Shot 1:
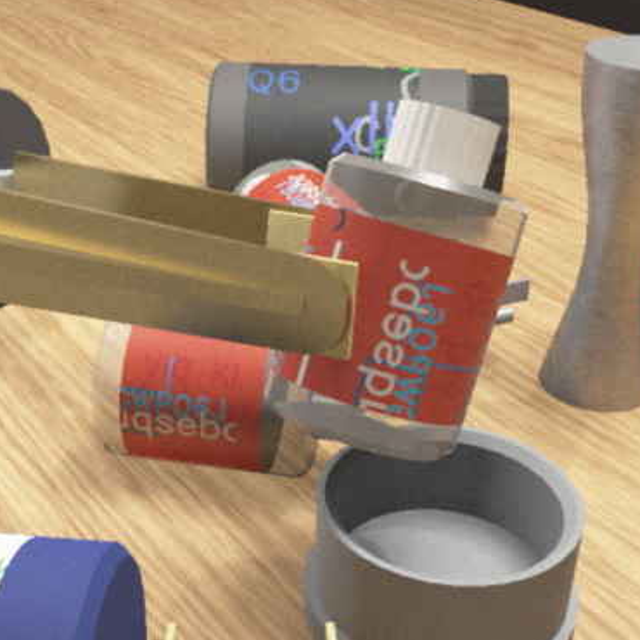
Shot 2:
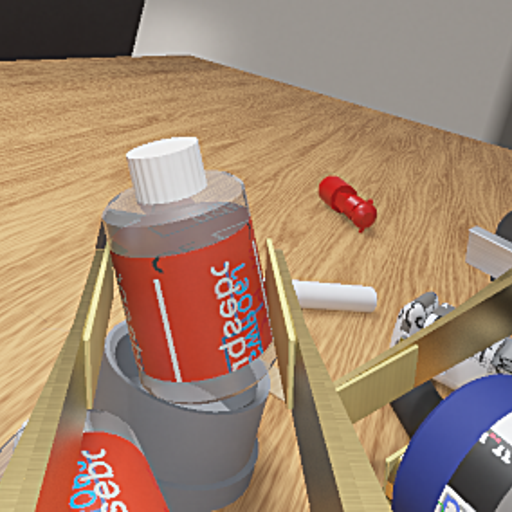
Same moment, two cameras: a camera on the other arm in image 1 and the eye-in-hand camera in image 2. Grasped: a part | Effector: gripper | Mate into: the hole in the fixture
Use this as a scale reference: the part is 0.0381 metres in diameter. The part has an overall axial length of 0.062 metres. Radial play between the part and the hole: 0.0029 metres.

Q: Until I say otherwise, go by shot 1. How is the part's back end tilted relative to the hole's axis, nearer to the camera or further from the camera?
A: further
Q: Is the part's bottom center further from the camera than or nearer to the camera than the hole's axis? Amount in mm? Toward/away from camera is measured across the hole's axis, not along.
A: further, 5 mm
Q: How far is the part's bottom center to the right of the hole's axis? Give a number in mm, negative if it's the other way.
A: -19
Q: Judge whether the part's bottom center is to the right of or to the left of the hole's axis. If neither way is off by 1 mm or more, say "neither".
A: left
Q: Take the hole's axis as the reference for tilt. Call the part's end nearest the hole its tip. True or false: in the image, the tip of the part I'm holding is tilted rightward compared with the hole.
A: False
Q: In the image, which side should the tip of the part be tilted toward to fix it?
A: Right
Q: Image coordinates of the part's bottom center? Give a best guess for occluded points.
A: [355, 429]
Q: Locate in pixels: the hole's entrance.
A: [448, 496]
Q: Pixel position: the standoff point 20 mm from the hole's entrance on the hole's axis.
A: [459, 408]
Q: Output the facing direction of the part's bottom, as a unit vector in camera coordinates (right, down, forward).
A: [-0.27, 0.95, 0.16]
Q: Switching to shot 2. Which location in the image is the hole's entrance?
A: [188, 359]
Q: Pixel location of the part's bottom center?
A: [209, 366]
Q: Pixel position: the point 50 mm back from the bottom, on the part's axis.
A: [171, 190]
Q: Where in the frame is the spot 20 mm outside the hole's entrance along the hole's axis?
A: [204, 298]
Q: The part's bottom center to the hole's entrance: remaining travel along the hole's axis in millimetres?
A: 10 mm
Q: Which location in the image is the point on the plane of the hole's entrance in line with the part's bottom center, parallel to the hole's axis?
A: [200, 400]
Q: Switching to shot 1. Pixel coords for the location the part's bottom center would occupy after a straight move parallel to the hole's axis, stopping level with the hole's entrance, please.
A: [353, 472]
